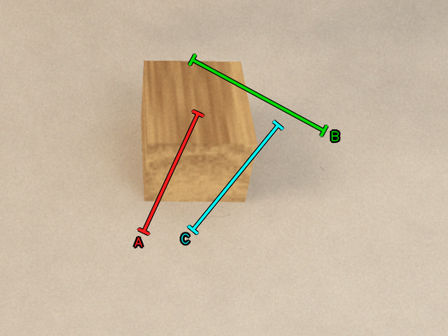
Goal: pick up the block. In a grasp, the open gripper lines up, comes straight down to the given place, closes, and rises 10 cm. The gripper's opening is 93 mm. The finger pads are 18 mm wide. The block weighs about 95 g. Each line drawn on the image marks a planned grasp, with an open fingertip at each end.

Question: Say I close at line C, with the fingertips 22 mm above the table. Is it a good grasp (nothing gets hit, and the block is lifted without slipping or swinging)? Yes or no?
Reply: No
